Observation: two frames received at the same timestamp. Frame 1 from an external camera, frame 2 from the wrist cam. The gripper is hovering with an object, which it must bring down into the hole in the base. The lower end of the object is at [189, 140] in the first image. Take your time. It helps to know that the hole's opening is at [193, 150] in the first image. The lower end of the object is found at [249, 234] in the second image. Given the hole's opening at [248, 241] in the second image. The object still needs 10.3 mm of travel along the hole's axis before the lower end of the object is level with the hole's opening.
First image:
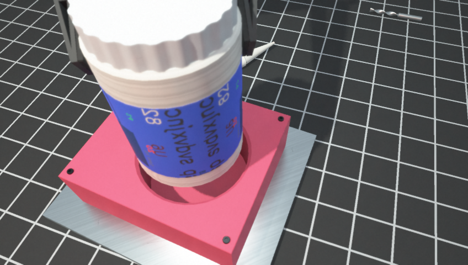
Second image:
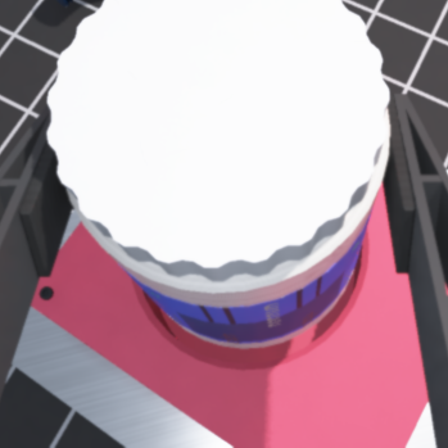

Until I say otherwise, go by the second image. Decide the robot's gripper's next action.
It's lined up and straight, so guide it straight in.
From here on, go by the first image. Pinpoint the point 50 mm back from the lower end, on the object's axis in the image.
[176, 84]
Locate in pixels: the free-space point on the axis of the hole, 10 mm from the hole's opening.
[191, 141]
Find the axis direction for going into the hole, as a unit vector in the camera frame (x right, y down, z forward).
[0.03, 0.58, 0.81]
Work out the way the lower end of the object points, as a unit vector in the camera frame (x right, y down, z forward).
[0.03, 0.58, 0.81]
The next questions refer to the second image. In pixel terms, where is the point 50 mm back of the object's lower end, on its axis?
[237, 182]
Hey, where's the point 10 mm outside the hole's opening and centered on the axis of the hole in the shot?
[246, 233]
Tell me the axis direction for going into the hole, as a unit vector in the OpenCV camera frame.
[0.01, 0.44, 0.90]
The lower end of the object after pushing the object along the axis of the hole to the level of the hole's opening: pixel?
[251, 243]
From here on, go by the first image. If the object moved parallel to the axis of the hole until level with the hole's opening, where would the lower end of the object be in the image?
[192, 149]
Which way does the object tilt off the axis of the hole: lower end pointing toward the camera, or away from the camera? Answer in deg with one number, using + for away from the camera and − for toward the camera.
0
